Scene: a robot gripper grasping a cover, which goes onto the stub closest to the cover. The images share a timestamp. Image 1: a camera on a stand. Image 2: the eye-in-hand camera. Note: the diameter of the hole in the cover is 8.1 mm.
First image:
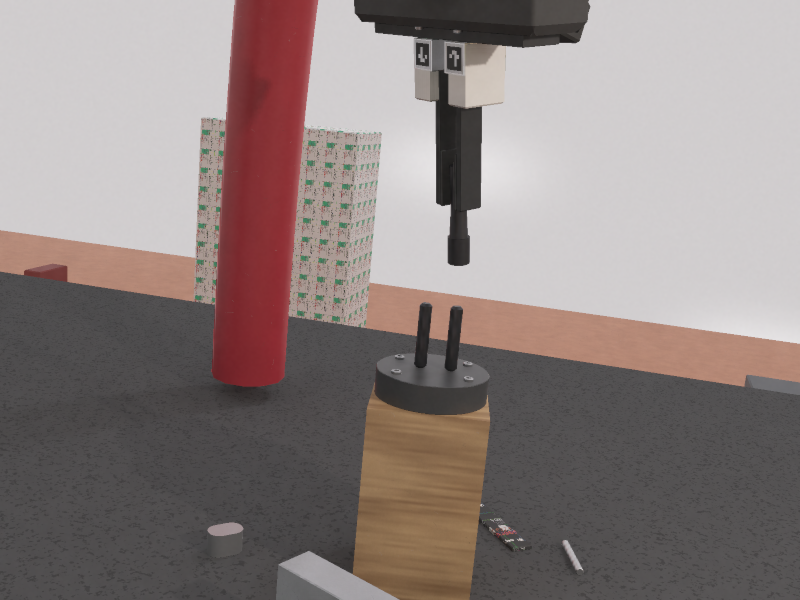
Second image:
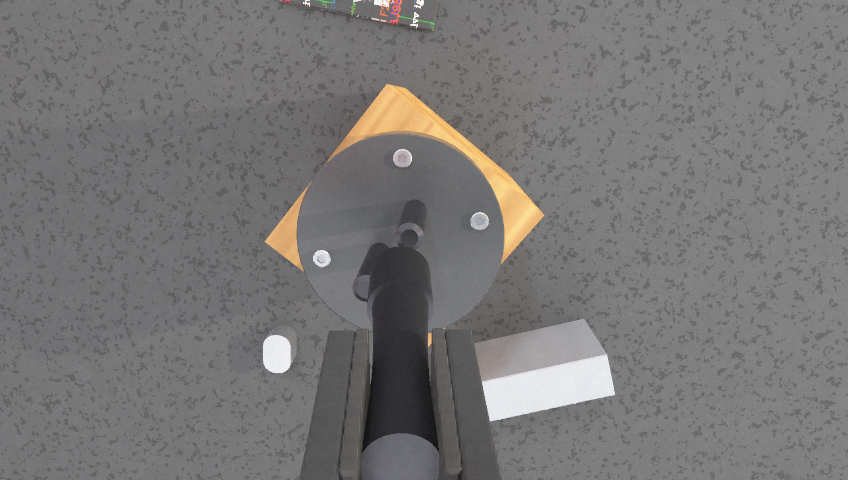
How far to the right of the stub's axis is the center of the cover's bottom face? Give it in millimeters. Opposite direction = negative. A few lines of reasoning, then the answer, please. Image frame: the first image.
Leading end at [458, 262], stub at [457, 306]
Gap along the axis ≈ 26.4 mm
Pushed straight on, it lands at [454, 306]
Its miss has a component of 3.1 px to the left
Scale that way ≈ 1.68 px/mm
Offset = 3.1 / 1.68 = 1.8 mm
Final answer: -1.8

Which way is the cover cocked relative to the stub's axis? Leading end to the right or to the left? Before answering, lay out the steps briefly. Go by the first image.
Leading end at [458, 262]
20 mm back along its center line: [458, 230]
If it were straight, that would be at [462, 229]
The difference has a component of 3.3 px to the left
At about 1.71 px/mm, that's 3.3 / 1.71 = 1.9 mm
Its rear end leans asin(1.9 / 20) = 5° that way, so its leading end points to the right
Final answer: right

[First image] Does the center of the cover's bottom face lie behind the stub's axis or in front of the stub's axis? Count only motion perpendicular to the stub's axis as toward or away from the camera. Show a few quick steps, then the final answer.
The first image: leading end at [458, 262], stub at [457, 306]
The second image: leading end at [400, 273], stub at [409, 238]
Let g be the gap along the axis, d the offset away from the first image's camera, and s the offset to the right in the first image
s ≈ -1.9 mm
In the first image it looks 25.7 mm out along the axis: 0.98 g + 0.21 d = 25.7
In the second image it looks -0.4 mm across the axis (right is positive): -0.88 d + 0.48 s = -0.4
Solving: g = 26.3 mm, d = -0.6 mm
Final answer: in front

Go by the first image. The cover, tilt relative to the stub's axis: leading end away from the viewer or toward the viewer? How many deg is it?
away, 9°
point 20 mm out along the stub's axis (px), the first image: [460, 273]
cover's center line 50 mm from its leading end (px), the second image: [400, 425]
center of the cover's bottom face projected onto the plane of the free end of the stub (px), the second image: [406, 244]

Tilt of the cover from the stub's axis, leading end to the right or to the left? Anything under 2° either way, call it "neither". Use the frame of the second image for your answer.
left

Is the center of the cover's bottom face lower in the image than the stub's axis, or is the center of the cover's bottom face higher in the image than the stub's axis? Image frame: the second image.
lower

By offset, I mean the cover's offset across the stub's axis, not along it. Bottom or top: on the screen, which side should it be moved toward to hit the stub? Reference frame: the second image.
top
